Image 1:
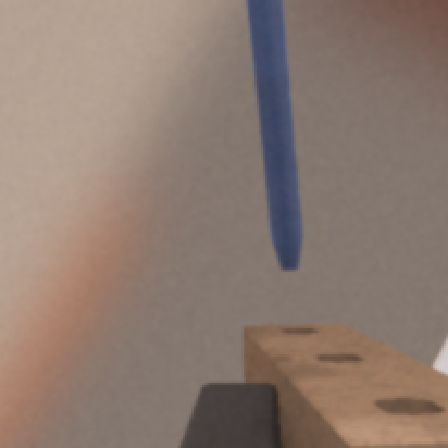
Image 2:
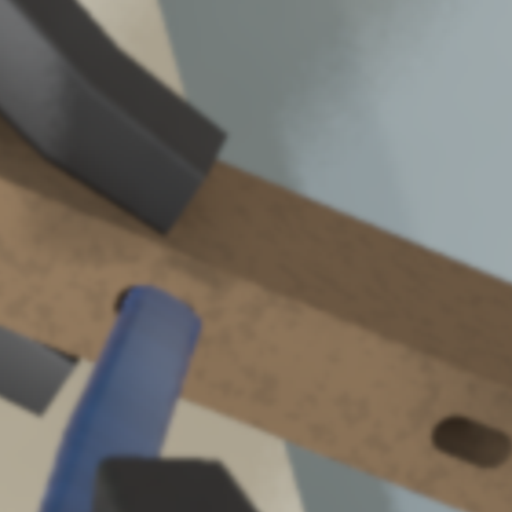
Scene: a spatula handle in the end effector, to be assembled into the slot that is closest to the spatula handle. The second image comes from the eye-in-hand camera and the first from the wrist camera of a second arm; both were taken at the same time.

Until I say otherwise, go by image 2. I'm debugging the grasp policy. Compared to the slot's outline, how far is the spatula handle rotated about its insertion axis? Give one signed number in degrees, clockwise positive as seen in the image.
4.0°

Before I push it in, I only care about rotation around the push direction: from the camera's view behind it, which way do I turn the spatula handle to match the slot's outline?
Counterclockwise

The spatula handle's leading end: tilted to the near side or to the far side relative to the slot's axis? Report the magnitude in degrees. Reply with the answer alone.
15.4° to the far side

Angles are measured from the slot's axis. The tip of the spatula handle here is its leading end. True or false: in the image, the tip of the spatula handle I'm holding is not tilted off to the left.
True

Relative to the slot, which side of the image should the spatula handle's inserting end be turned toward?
Left

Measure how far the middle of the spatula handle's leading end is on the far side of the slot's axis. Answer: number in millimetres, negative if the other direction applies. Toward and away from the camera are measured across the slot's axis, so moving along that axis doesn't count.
-6.6
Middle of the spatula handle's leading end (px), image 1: [289, 263]
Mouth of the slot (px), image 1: [338, 358]
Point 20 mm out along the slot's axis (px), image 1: [336, 185]
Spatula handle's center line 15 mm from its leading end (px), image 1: [276, 132]
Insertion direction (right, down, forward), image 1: [0.02, 0.99, 0.12]
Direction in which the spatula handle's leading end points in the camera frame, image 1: [0.11, 0.91, 0.40]
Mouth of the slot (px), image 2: [156, 313]
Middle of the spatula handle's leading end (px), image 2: [167, 304]
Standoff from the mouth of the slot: 11.2 mm
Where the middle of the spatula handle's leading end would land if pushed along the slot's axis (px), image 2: [155, 258]
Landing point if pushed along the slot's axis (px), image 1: [291, 362]
